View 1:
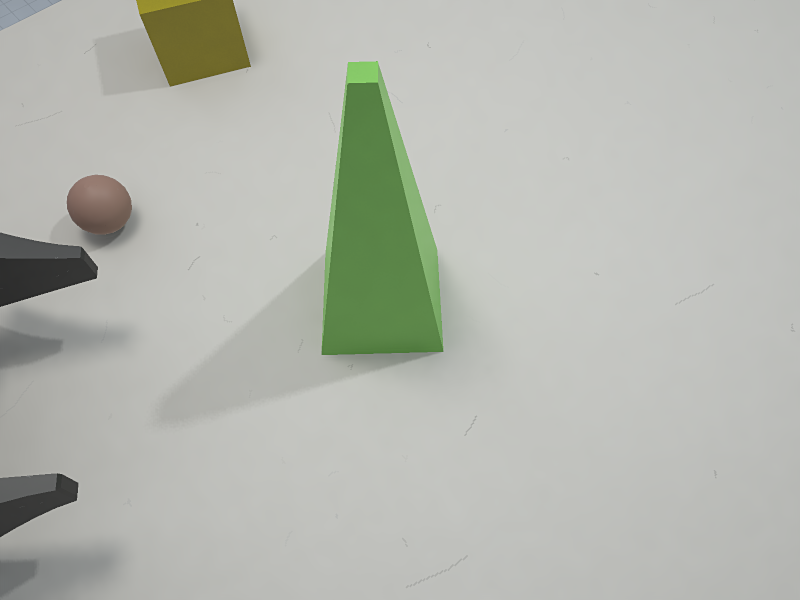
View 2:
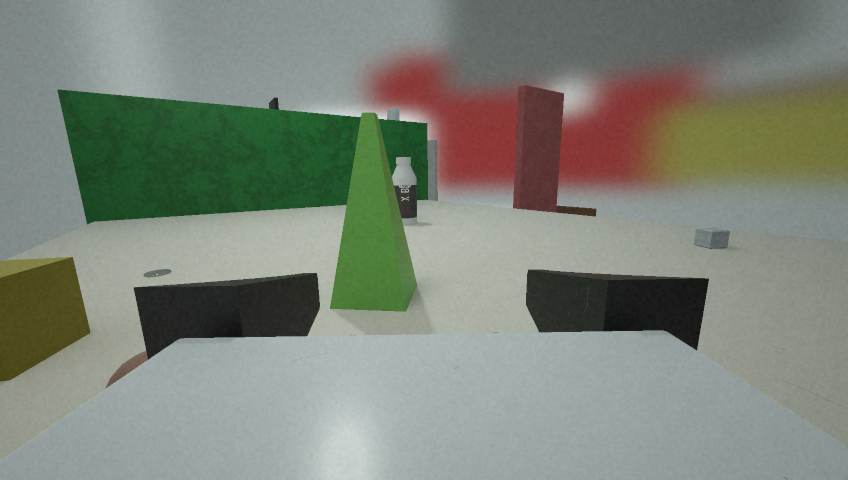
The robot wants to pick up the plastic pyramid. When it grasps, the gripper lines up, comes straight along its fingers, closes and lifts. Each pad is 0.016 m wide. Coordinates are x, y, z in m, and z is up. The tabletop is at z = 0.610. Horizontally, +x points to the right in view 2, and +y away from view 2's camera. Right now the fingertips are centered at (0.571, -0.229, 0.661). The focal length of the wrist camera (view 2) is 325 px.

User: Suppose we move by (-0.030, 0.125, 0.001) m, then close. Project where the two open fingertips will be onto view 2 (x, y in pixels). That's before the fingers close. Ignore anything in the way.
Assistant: (330, 235) and (442, 233)

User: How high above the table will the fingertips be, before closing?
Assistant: 0.053 m

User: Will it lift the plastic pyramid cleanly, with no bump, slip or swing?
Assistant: Yes.

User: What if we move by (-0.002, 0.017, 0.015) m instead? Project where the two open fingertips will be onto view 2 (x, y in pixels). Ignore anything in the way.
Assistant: (323, 249) and (513, 246)

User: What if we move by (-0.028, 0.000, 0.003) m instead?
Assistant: (254, 284) and (463, 281)

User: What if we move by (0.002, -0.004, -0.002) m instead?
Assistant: (321, 298) and (534, 295)

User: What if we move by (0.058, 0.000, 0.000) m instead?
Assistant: (449, 288) and (657, 285)
